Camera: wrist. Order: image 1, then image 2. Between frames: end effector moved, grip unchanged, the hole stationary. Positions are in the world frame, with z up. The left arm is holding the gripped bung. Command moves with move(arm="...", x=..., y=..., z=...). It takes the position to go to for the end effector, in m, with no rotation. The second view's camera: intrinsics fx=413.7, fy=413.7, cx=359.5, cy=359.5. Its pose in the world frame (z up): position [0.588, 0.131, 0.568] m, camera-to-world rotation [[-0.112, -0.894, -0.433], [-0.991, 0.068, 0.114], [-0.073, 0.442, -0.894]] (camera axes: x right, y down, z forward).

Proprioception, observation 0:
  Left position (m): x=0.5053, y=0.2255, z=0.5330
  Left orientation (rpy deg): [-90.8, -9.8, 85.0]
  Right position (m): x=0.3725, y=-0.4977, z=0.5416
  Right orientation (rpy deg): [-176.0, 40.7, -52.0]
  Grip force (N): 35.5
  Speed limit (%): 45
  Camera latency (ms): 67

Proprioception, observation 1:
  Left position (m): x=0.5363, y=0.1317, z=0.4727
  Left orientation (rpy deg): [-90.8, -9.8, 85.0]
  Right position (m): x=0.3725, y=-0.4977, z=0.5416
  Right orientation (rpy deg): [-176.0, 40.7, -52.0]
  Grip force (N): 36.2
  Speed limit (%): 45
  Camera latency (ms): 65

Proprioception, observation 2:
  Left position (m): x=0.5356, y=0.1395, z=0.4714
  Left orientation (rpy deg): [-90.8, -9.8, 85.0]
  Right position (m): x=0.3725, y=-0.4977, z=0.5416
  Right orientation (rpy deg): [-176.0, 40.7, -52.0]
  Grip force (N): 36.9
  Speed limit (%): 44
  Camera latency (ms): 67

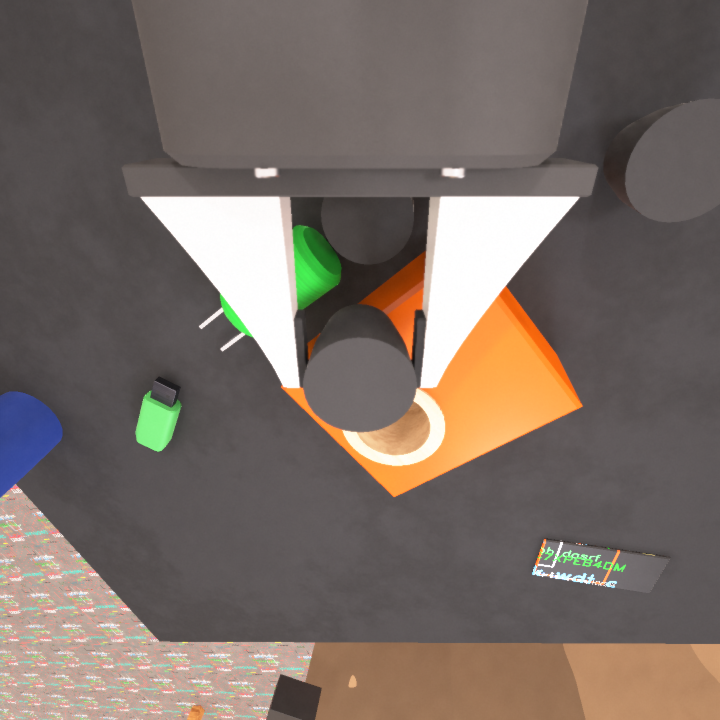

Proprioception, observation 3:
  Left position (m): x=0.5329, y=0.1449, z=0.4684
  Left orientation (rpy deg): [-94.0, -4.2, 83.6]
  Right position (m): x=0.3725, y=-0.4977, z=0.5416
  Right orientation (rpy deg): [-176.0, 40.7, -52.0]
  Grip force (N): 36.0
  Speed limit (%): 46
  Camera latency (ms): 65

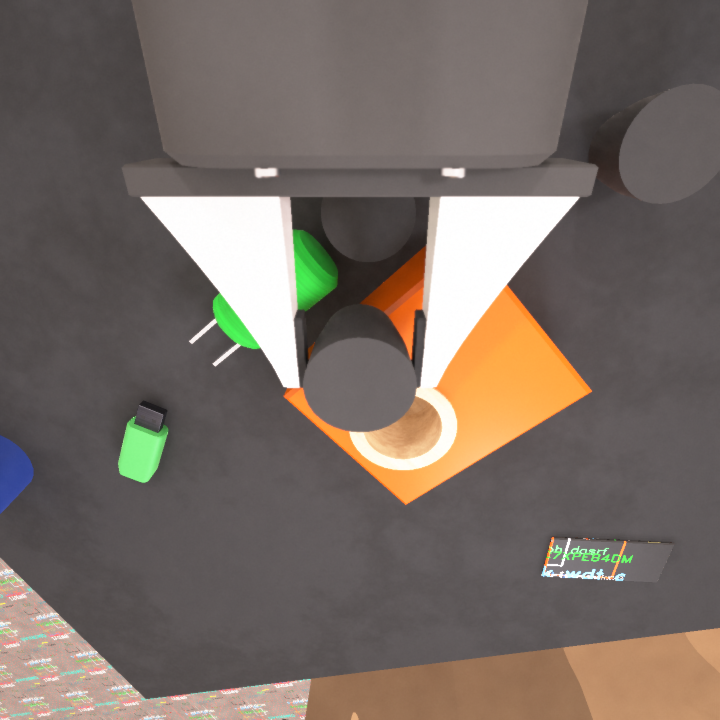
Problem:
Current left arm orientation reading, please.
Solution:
[-94.0, -4.2, 83.6]
